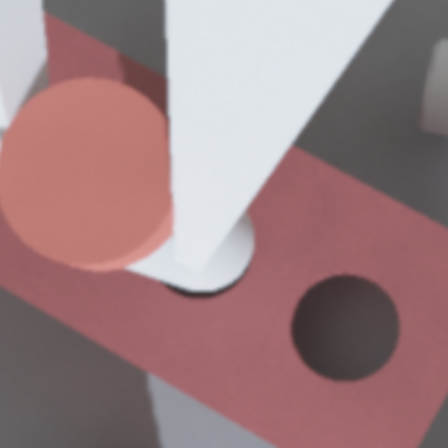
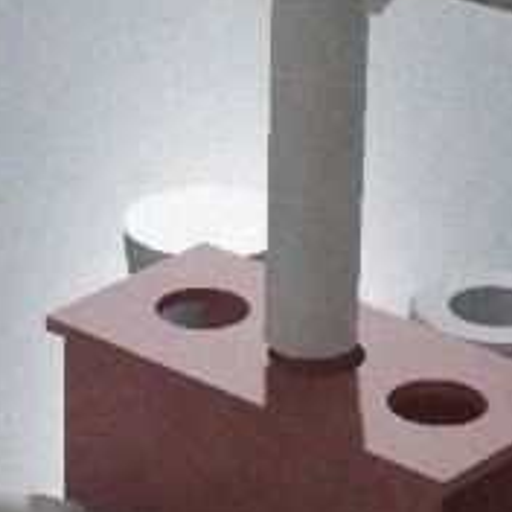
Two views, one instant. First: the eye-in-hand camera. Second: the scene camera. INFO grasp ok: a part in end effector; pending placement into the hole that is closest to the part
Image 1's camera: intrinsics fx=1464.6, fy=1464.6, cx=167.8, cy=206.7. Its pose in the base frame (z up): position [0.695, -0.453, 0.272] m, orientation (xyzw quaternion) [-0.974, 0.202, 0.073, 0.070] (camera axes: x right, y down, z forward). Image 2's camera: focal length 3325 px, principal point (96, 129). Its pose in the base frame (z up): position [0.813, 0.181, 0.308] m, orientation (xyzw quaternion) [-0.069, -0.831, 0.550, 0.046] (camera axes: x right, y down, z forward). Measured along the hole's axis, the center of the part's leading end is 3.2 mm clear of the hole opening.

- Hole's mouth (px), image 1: (200, 245)
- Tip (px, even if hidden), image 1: (203, 239)
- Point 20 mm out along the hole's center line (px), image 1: (183, 236)
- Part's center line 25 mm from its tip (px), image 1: (182, 227)
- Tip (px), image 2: (310, 341)
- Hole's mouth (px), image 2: (316, 354)
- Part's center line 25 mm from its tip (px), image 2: (313, 230)
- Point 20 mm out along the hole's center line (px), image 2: (319, 266)
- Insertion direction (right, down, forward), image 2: [0.00, 0.92, 0.39]
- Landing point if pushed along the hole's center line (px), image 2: (310, 355)
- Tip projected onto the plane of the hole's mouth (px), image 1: (206, 241)
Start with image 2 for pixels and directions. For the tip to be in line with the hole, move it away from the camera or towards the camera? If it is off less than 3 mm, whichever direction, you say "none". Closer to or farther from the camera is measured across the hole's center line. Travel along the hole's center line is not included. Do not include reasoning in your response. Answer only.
none
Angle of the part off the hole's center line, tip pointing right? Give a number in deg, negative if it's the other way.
0.0
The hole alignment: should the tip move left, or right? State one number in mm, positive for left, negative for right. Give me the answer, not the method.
-1.3
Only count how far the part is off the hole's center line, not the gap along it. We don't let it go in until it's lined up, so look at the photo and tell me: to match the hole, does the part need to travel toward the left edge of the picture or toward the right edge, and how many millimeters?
Toward the right edge, 1.3 mm
